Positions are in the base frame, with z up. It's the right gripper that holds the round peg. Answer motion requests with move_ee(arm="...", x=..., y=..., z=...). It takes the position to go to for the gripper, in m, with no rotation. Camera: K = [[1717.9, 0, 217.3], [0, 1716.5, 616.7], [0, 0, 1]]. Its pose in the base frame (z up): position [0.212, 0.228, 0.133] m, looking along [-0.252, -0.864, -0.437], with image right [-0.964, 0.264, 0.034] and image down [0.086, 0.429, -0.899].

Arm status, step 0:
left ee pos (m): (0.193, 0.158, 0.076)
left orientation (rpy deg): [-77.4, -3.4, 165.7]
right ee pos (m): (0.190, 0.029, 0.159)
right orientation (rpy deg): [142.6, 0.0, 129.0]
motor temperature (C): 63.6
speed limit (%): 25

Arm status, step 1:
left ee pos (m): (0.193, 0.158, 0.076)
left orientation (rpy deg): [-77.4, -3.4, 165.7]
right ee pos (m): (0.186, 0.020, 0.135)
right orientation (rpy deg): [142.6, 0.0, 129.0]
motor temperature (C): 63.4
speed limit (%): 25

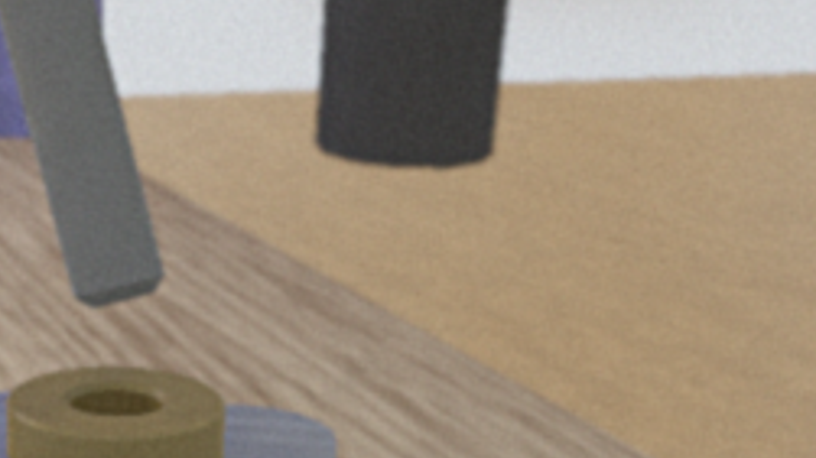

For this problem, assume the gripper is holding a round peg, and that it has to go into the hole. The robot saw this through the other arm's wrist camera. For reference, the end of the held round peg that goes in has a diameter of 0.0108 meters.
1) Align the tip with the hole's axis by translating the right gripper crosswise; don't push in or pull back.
move_ee(arm="right", x=0.187, y=0.021, z=0.135)
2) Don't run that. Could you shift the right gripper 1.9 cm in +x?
move_ee(arm="right", x=0.205, y=0.020, z=0.135)
